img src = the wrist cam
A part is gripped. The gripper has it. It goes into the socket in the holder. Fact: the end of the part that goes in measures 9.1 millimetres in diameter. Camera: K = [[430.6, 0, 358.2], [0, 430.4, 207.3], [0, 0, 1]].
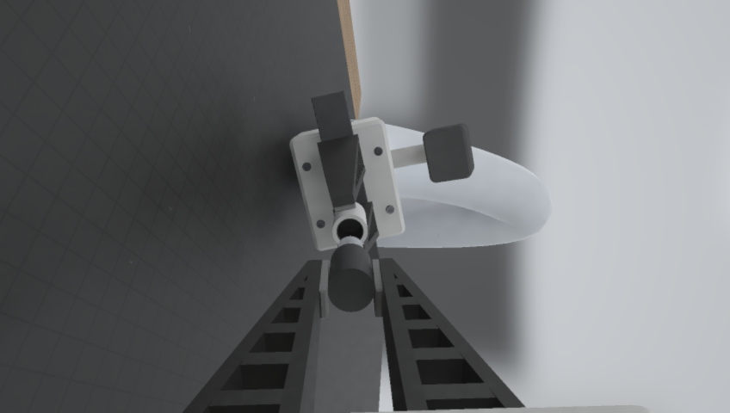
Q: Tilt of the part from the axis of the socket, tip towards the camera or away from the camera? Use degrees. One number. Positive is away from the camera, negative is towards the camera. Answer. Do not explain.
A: +1.2
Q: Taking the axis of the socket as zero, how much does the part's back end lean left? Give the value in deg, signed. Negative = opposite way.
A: -0.2
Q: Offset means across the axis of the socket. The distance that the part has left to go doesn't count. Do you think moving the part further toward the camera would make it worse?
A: No
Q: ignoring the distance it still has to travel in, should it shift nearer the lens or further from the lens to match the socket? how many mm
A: nearer the lens, 2 mm
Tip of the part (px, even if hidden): (350, 248)
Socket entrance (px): (350, 231)
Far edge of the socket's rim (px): (350, 243)
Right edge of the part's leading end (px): (362, 248)
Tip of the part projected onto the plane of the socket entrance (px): (350, 236)
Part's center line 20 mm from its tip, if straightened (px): (350, 270)
